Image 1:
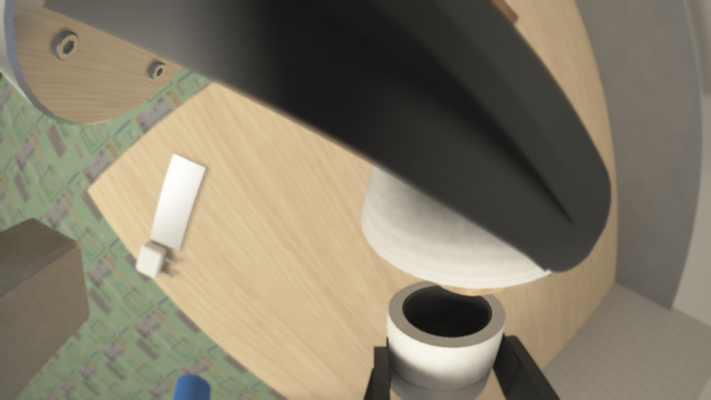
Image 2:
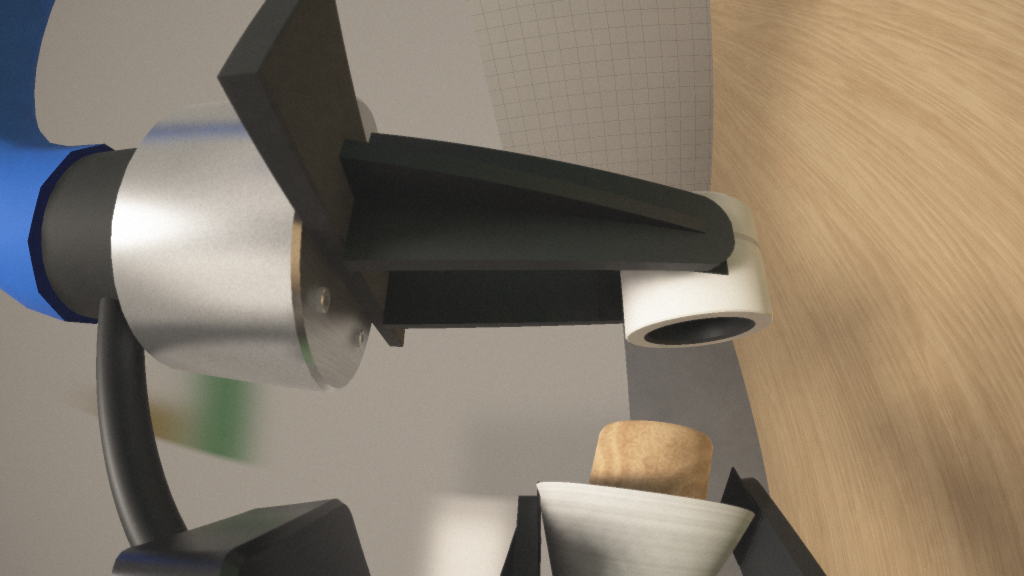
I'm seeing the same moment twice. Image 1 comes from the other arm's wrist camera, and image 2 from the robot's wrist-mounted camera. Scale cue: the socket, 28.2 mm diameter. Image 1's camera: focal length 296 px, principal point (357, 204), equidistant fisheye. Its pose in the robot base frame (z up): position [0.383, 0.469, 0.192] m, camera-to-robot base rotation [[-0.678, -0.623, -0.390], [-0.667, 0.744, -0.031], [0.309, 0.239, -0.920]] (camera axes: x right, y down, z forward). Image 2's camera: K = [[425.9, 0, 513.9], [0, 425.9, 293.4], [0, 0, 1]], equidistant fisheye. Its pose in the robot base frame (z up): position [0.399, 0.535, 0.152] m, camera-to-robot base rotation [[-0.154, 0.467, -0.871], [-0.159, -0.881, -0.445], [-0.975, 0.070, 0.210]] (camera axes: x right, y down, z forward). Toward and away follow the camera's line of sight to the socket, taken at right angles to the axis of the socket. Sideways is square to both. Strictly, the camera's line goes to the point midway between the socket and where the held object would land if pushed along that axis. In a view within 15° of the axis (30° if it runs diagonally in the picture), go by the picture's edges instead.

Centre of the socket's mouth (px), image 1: (447, 308)
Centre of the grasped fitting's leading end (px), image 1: (474, 254)
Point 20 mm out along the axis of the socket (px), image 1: (454, 253)
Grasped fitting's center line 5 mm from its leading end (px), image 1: (475, 239)
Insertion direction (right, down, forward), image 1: [0.03, 0.97, 0.26]
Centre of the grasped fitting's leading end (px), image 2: (656, 437)
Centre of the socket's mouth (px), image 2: (699, 332)
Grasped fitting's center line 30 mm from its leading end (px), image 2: (632, 560)
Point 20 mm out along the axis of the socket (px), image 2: (706, 409)
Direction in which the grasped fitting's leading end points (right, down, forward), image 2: [0.26, -0.82, 0.50]
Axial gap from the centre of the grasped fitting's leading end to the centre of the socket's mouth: 26 mm
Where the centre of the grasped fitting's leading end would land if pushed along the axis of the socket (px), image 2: (650, 333)
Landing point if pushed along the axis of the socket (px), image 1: (461, 335)
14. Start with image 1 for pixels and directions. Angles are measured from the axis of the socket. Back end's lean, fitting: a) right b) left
b
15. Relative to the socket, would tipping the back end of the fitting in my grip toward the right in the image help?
Yes
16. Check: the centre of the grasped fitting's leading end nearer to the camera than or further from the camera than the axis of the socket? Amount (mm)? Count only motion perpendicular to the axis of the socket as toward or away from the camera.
Nearer, 13 mm
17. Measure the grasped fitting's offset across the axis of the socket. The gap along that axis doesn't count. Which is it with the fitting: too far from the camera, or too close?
Too close to the camera, 13 mm.
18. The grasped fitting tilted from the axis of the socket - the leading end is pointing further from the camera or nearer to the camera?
Further
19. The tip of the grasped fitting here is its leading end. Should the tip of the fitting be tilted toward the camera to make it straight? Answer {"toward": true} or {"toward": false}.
{"toward": true}
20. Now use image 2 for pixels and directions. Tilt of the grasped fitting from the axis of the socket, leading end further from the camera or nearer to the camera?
Further
